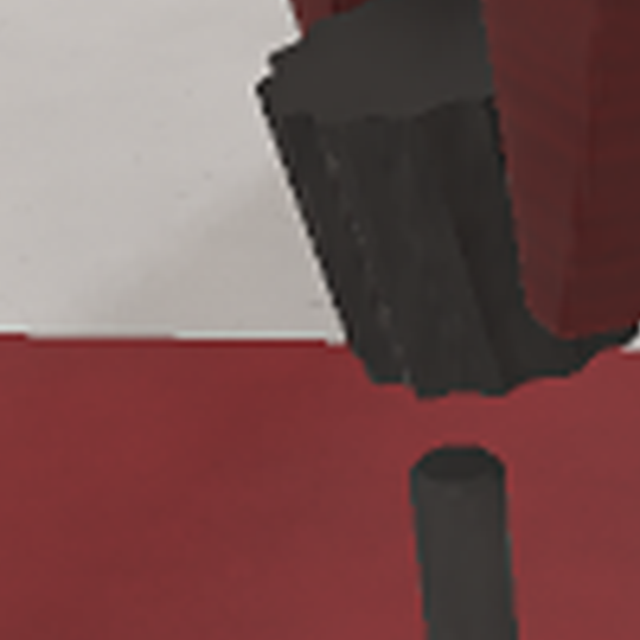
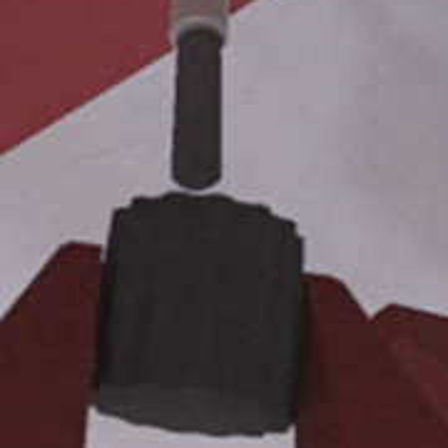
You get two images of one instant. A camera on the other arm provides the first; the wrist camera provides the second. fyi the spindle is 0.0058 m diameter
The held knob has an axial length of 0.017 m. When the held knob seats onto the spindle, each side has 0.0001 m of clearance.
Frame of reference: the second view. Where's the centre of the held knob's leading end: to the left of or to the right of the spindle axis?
right

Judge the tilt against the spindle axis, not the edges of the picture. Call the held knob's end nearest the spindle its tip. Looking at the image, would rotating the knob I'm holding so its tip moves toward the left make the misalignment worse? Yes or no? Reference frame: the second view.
No

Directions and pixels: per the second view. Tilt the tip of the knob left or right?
Left

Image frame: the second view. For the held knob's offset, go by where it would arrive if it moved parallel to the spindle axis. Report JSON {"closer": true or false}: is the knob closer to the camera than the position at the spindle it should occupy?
{"closer": true}

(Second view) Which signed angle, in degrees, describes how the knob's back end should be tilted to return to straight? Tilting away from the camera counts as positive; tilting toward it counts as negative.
-10°
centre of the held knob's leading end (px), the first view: (512, 306)
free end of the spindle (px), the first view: (455, 462)
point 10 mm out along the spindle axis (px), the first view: (441, 313)
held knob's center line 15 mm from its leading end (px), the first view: (440, 68)
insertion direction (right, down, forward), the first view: [-0.01, 0.84, 0.54]
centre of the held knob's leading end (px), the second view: (206, 233)
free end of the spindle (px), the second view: (196, 179)
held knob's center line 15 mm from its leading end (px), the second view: (188, 393)
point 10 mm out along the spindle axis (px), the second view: (194, 261)
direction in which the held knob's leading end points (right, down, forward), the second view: [0.11, -0.81, 0.58]
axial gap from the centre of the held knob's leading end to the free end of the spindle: 9 mm
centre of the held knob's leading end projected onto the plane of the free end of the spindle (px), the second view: (207, 156)
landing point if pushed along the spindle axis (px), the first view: (522, 444)

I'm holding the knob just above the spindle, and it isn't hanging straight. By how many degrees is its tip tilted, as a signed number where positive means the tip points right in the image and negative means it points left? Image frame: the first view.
11°

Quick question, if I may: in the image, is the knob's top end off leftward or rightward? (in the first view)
It is off 11° leftward.
